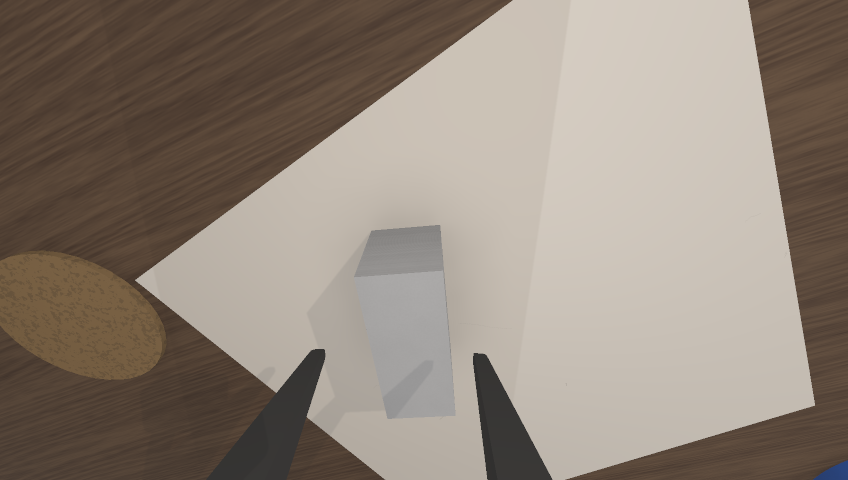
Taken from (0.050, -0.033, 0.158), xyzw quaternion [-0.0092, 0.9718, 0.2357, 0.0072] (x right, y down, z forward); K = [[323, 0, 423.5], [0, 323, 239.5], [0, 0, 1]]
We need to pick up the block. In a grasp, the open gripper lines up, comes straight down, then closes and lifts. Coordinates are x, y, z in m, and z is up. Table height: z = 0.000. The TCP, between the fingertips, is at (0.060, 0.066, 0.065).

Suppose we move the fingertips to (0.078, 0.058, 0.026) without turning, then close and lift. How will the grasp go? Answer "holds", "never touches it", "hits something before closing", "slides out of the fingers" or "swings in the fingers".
hits something before closing

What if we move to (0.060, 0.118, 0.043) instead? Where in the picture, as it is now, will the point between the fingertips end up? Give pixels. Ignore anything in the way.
(404, 391)

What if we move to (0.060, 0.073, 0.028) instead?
(404, 308)

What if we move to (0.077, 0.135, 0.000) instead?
(384, 353)

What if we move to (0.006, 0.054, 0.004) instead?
(506, 254)

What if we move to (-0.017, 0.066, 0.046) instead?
(573, 326)

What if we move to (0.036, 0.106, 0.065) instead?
(453, 420)
